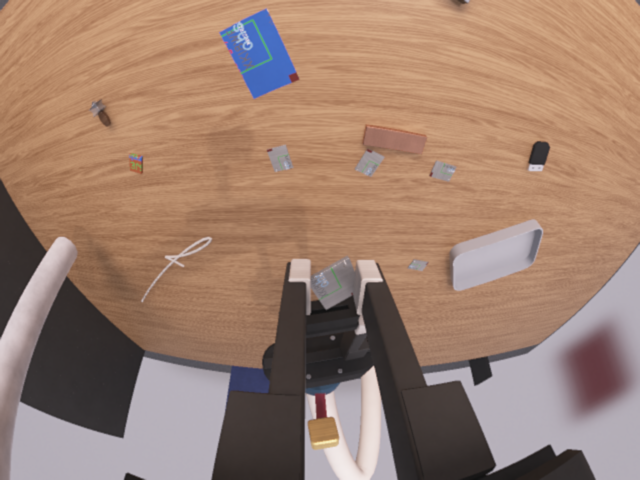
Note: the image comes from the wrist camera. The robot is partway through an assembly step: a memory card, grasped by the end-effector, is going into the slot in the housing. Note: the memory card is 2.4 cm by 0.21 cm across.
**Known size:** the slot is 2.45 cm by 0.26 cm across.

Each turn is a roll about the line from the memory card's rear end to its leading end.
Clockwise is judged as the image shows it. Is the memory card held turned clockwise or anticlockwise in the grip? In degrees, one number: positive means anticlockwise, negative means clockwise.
22

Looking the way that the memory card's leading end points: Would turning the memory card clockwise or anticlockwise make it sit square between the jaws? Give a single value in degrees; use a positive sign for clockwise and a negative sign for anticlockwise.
22

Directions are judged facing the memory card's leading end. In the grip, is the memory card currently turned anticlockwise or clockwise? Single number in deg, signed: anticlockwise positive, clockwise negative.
-22

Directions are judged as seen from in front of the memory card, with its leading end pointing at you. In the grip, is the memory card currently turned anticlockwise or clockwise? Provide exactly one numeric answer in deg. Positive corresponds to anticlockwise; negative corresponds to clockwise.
-22
